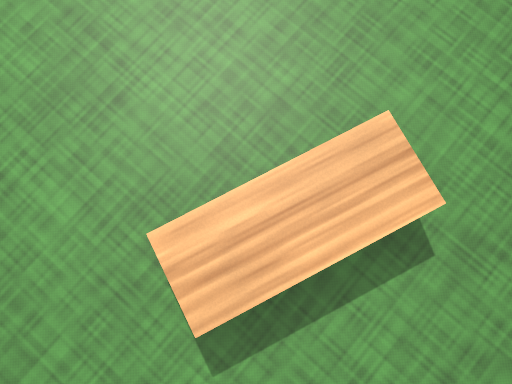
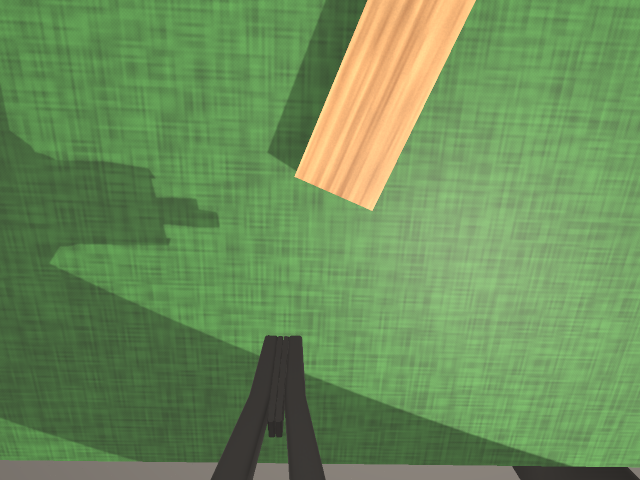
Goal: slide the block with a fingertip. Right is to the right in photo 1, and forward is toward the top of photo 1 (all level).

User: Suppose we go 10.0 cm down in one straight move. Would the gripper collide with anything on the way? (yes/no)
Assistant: yes
